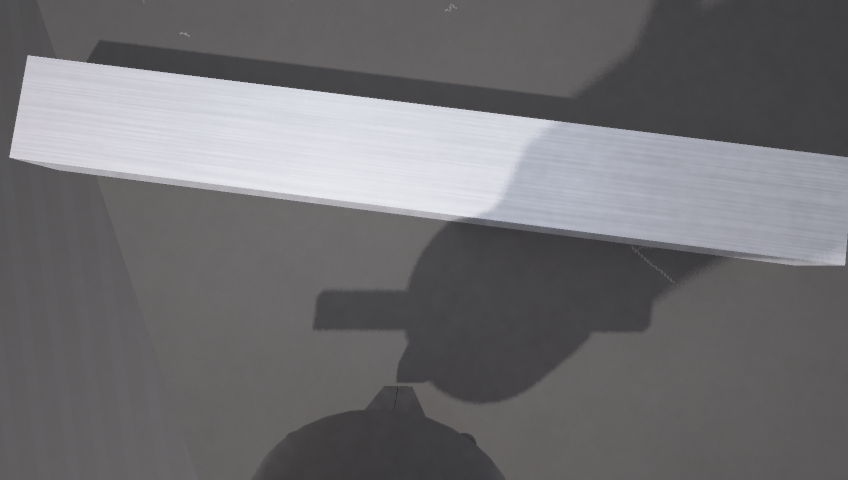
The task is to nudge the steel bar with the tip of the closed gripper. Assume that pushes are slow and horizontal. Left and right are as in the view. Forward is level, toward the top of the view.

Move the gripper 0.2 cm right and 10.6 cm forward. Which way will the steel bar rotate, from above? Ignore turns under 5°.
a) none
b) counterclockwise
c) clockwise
c

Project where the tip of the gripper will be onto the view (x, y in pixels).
(406, 68)

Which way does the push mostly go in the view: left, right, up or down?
up

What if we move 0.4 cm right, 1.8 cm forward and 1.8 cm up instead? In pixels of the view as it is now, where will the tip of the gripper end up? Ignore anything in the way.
(408, 345)

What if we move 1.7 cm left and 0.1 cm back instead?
(345, 394)
